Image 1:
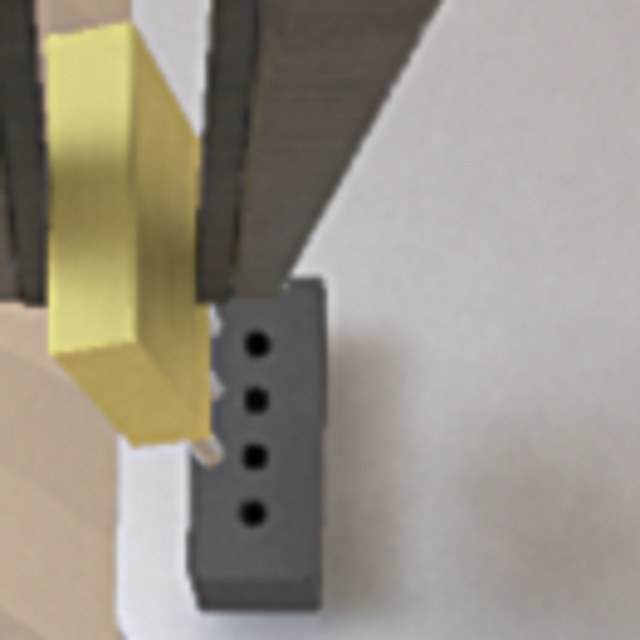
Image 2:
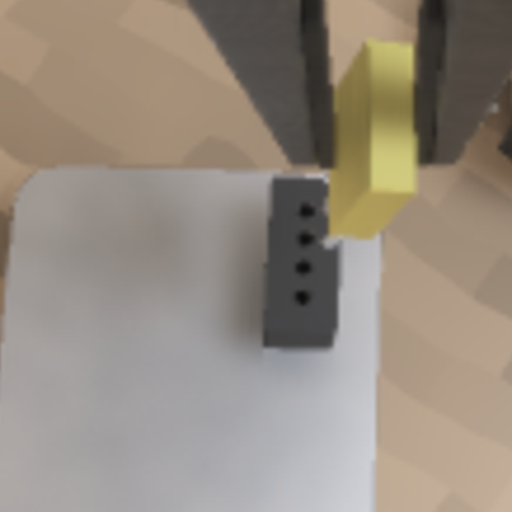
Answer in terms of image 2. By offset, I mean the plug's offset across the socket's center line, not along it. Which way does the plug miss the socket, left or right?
right
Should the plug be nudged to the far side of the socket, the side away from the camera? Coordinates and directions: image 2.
No
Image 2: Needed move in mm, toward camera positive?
2.6 mm
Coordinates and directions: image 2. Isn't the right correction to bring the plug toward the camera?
Yes
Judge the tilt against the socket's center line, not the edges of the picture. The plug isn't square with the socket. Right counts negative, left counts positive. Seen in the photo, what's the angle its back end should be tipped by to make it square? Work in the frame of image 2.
11.5°
